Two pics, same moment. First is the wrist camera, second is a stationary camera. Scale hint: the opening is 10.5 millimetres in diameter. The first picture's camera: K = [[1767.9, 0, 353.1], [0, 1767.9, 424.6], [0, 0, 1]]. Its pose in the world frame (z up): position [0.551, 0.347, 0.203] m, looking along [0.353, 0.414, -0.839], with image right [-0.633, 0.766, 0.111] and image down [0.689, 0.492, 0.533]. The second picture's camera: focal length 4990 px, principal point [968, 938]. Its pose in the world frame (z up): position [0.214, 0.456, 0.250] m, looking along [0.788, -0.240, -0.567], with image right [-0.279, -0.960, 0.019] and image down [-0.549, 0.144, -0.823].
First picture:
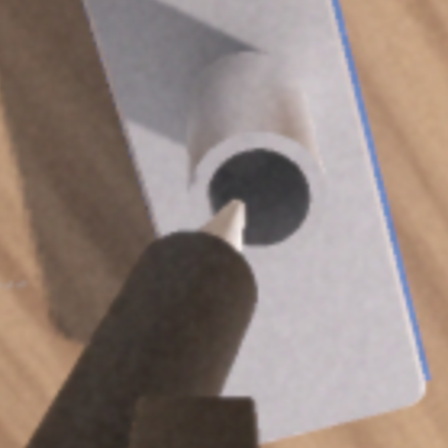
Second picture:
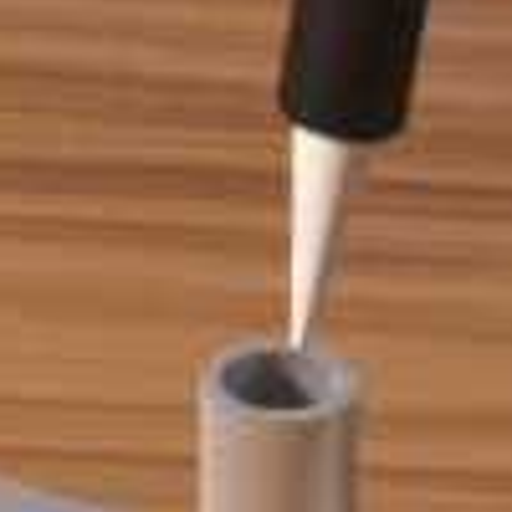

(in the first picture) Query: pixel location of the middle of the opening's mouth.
[258, 198]
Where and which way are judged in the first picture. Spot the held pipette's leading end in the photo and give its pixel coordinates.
[236, 206]
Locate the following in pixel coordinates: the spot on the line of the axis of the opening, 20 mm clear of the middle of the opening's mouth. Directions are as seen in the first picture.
[268, 275]
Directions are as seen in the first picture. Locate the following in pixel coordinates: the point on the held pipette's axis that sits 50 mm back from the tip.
[121, 435]
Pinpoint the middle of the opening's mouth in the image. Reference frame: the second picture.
[280, 379]
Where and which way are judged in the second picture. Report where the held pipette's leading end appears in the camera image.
[299, 345]
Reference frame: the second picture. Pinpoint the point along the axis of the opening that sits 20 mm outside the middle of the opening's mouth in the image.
[284, 177]
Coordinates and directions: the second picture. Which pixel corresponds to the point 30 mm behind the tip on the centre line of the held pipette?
[356, 21]
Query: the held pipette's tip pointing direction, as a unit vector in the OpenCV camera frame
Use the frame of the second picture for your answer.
[-0.22, 0.87, 0.44]
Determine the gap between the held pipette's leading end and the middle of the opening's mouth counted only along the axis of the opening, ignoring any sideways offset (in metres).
0.0025 m
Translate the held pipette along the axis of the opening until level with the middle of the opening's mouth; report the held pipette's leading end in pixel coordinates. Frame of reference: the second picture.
[299, 370]
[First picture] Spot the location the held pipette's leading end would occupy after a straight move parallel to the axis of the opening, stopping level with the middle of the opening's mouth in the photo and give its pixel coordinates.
[235, 197]
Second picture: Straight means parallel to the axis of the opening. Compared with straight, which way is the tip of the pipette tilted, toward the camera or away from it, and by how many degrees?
Toward the camera, 9°
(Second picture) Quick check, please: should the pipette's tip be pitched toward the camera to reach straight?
No
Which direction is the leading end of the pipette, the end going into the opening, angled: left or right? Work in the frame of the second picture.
left
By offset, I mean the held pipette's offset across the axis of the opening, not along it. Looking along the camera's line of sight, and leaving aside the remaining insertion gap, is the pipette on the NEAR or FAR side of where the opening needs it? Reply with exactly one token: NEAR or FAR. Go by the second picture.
FAR
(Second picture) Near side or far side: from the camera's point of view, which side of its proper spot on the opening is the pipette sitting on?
Far side
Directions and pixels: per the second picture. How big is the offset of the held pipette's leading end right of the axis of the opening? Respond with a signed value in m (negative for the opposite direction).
0.0016
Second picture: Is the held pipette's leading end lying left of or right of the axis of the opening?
right
